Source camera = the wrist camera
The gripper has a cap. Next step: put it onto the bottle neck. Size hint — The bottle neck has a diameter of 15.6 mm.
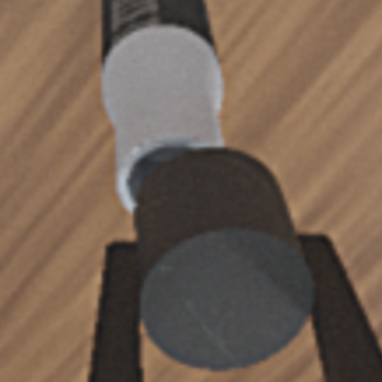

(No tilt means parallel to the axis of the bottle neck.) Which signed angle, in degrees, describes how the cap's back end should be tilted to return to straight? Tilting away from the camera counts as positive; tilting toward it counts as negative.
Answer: +7°

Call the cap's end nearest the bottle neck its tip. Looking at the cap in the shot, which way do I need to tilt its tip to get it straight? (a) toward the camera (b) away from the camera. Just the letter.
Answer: a

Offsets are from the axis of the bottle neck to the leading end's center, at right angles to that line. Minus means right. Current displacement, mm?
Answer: -4.4 mm

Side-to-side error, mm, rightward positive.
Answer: 4.4 mm

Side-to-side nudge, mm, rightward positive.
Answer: -4.4 mm
